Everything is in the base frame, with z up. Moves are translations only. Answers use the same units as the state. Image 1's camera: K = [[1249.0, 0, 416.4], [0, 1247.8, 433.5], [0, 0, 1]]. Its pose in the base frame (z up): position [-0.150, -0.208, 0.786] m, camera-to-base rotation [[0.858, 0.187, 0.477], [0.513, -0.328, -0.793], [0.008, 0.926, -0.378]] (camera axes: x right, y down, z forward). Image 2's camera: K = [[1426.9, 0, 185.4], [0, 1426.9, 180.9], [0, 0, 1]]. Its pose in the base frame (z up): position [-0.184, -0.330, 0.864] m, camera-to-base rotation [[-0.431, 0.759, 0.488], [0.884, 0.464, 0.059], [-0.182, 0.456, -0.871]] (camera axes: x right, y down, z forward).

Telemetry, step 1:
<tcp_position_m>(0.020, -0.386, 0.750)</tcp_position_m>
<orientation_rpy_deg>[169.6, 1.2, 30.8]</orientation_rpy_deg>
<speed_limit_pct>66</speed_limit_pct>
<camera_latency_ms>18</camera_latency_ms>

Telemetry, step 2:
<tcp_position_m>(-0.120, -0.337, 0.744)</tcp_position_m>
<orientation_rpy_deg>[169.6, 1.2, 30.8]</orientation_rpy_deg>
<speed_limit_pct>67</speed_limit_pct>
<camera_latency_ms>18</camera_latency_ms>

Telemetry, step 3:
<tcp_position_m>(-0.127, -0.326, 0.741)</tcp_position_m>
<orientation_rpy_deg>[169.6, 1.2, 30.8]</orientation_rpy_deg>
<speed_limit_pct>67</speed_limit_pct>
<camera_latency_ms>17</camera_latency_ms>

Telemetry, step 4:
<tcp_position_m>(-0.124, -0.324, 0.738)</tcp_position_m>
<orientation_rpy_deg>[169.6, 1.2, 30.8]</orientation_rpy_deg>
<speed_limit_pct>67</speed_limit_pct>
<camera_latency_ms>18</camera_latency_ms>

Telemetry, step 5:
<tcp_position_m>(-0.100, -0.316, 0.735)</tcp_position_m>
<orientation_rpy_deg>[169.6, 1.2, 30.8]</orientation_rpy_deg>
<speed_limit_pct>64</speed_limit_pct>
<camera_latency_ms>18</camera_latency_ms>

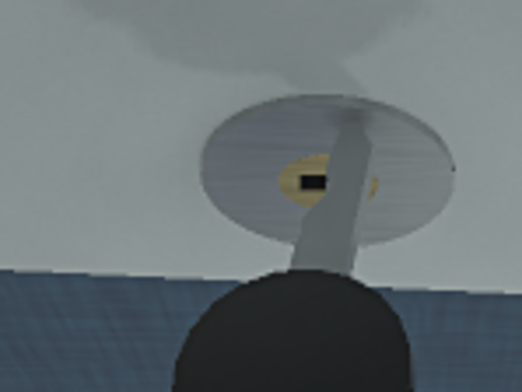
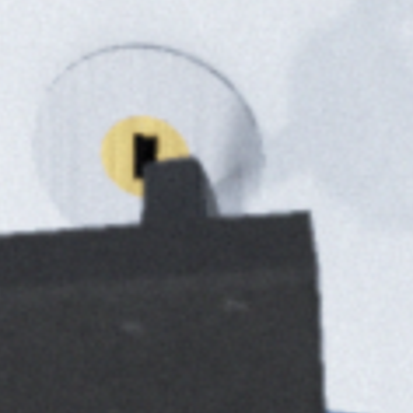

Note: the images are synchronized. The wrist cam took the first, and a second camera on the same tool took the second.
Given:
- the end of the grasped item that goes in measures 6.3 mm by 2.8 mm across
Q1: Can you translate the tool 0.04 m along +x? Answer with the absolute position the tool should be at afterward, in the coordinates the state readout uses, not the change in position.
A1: (-0.060, -0.316, 0.735)
